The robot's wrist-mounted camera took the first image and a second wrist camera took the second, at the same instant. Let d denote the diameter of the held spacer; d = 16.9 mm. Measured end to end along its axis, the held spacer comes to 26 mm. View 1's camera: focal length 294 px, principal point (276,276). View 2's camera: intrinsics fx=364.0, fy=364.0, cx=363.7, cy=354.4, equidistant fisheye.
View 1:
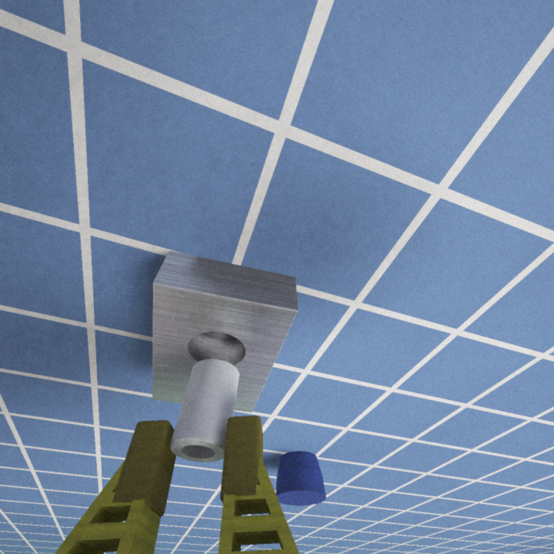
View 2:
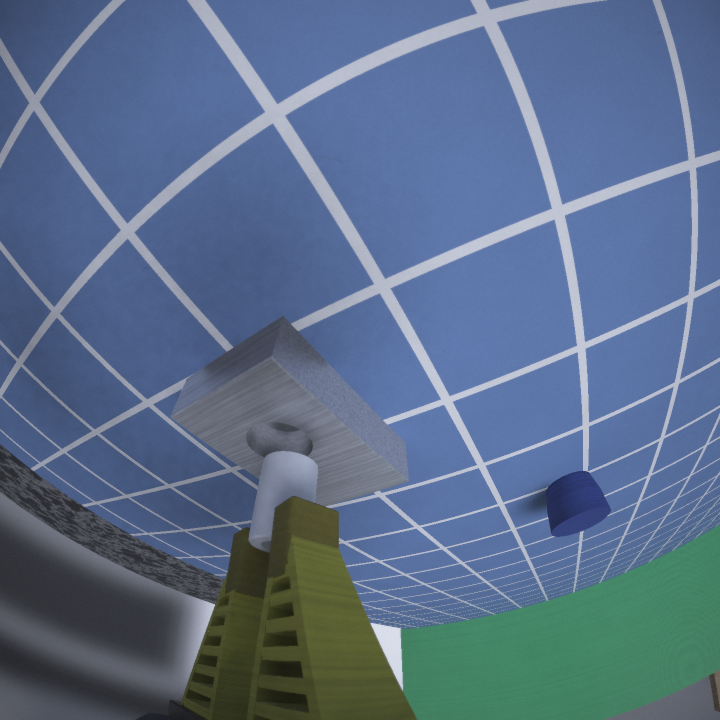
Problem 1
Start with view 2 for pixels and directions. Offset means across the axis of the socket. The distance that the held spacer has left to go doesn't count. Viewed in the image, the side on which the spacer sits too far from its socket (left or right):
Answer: Right
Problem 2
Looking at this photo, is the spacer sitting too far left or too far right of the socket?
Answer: It's sitting too far right.
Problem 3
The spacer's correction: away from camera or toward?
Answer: Toward the camera.
